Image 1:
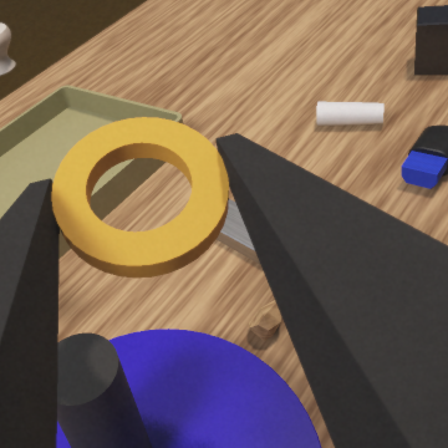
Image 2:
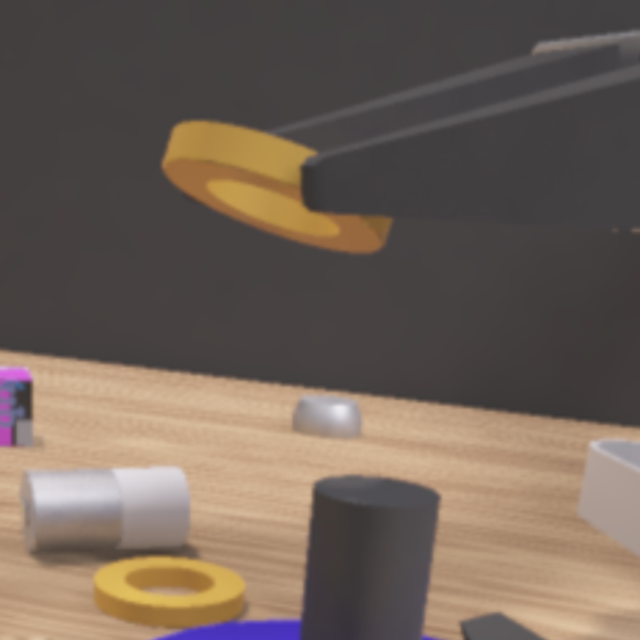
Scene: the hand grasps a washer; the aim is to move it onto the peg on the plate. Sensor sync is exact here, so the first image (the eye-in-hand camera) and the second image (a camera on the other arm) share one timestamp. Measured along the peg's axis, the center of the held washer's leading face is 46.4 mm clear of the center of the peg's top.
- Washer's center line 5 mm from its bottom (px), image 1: (138, 188)
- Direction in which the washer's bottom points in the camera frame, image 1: [0.16, 0.61, 0.78]
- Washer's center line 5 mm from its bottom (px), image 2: (282, 182)
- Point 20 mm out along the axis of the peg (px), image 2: (389, 379)
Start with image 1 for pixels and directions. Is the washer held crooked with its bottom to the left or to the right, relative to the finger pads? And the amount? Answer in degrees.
Left, 3 deg
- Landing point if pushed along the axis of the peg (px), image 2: (256, 456)
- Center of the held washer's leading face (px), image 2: (273, 209)
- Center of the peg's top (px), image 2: (376, 490)
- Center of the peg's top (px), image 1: (78, 367)
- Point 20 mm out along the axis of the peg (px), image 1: (58, 321)
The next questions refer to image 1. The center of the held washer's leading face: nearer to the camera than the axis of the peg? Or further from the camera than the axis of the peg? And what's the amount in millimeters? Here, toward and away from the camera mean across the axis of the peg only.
Further, 3.7 mm
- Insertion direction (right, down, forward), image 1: [0.25, 0.80, 0.54]
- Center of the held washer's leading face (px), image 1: (141, 199)
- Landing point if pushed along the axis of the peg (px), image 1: (174, 319)
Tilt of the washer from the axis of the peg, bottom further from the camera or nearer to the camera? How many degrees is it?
Further, 19 deg
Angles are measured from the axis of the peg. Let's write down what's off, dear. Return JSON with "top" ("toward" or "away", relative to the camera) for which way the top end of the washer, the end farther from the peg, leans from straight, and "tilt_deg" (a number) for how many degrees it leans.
{"top": "toward", "tilt_deg": 19}
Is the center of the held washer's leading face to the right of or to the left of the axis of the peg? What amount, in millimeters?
Right, 30.6 mm
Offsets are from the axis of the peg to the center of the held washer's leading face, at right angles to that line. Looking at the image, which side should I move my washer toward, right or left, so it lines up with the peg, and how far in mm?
Left, 30.6 mm
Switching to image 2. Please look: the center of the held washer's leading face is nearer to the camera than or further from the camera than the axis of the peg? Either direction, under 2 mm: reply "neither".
Further
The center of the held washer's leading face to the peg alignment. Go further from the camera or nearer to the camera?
Nearer
